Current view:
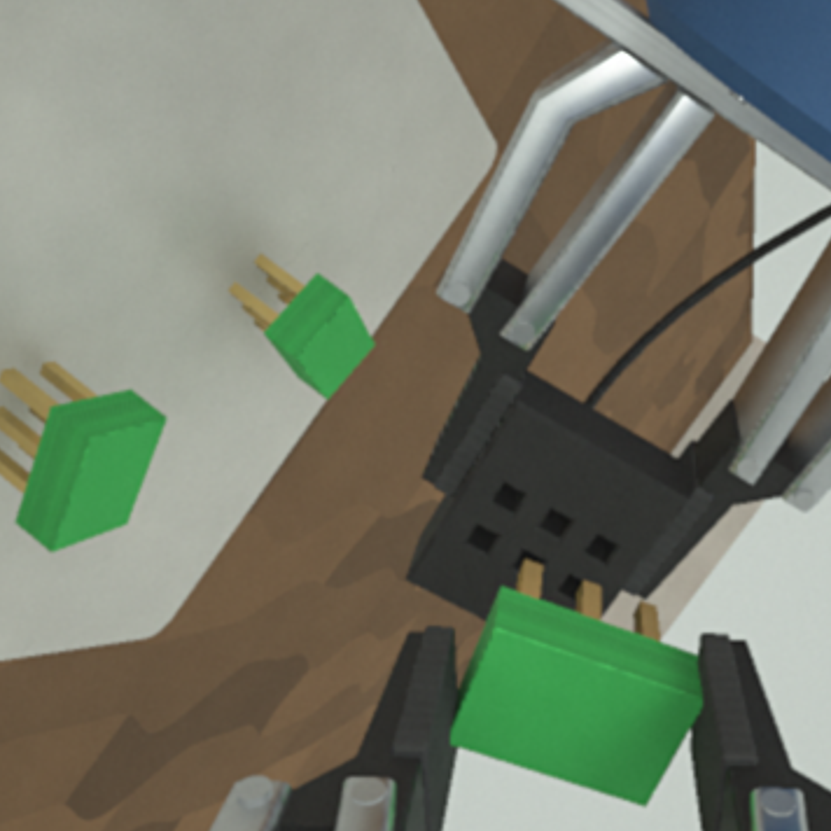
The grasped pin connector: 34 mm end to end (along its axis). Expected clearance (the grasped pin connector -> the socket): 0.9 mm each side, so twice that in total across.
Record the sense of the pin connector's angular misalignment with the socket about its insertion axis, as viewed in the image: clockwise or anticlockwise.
anticlockwise
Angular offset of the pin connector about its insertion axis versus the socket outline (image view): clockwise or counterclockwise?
counterclockwise
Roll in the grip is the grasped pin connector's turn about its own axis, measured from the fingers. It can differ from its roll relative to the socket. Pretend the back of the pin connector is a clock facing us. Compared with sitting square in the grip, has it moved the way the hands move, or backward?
It has moved the way the hands move, 20.6°.
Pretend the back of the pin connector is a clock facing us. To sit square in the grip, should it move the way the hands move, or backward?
It should move backward, 20.6°.
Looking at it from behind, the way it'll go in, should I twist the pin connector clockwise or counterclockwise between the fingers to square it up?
counterclockwise
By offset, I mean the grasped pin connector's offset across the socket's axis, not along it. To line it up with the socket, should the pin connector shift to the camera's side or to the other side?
the other side
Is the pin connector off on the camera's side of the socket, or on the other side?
the camera's side
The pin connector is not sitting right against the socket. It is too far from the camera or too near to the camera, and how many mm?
Too near to the camera, by 0.9 mm.
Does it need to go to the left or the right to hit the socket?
left
